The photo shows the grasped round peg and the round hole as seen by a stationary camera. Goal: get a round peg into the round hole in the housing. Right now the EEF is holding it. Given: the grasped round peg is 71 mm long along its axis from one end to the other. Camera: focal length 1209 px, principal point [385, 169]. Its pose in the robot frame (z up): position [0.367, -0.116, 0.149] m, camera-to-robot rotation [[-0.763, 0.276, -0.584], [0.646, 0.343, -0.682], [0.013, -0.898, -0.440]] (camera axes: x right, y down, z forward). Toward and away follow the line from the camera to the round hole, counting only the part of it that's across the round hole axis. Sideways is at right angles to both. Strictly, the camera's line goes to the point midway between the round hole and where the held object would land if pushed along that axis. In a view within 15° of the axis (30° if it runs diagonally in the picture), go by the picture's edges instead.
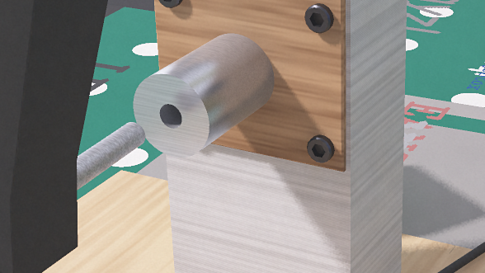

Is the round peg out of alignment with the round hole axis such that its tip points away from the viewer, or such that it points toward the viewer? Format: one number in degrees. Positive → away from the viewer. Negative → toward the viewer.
4.3
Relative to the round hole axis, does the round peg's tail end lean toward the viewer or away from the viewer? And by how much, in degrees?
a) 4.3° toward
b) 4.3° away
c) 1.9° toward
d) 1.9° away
a
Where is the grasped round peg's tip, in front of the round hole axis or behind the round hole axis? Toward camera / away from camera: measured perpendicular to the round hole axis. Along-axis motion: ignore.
Behind
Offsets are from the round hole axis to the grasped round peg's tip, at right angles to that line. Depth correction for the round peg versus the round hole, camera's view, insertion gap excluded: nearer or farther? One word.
nearer
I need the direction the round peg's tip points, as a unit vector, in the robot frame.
[-0.87, -0.49, -0.03]
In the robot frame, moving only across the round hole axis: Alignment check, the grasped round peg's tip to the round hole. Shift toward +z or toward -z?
+z
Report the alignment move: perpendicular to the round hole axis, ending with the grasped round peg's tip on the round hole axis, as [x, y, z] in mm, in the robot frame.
[-1.2, 2.6, 0.8]
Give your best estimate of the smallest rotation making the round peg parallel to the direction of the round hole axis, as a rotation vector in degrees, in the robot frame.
[-1, 1, -4]
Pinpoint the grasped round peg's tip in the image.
[135, 133]
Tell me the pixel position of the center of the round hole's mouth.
[170, 116]
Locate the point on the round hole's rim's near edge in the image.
[179, 110]
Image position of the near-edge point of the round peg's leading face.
[143, 127]
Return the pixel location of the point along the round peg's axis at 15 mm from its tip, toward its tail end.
[96, 159]
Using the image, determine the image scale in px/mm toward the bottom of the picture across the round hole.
4.6
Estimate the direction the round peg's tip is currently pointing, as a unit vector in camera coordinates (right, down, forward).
[0.34, -0.38, 0.86]
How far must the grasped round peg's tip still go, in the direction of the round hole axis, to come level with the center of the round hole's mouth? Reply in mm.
9.4 mm
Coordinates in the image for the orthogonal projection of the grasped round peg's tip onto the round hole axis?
[146, 132]
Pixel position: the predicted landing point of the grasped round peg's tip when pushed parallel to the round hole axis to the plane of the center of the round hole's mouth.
[160, 117]
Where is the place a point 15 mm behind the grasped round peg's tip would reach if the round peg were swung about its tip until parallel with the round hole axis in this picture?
[92, 160]
